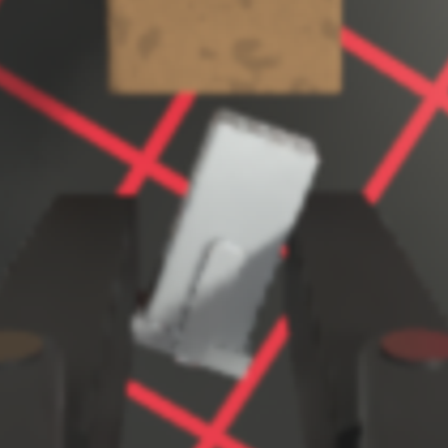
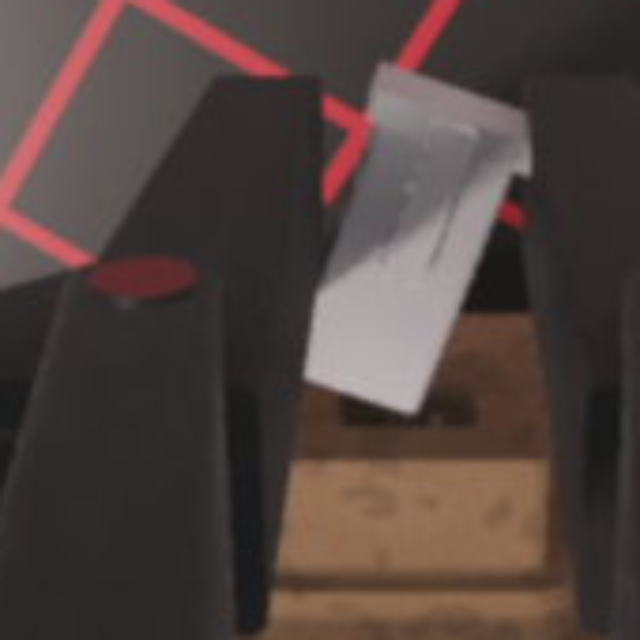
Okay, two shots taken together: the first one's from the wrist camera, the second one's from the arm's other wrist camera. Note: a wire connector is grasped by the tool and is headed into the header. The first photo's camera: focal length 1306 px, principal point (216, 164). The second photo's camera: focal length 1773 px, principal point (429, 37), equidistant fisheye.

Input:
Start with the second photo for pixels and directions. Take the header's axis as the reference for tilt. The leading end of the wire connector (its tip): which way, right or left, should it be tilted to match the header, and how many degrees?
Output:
Right, 20°
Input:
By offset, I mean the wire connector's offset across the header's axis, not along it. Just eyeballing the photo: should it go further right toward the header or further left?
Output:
It should go further right.
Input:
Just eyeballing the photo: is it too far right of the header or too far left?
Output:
It's too far left.
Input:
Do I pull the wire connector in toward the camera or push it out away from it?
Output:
Push it out away from the camera, 3 mm.
